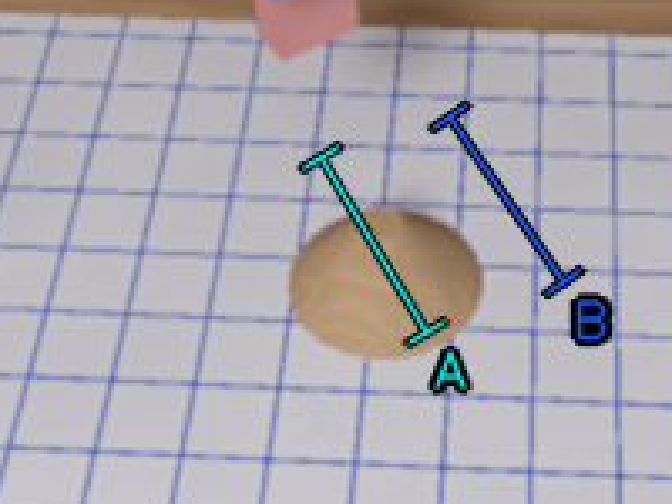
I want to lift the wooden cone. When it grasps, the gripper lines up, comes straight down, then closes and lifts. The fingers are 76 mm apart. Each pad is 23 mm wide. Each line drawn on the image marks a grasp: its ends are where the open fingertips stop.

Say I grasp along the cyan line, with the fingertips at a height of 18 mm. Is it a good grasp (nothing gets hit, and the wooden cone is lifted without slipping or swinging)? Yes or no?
No
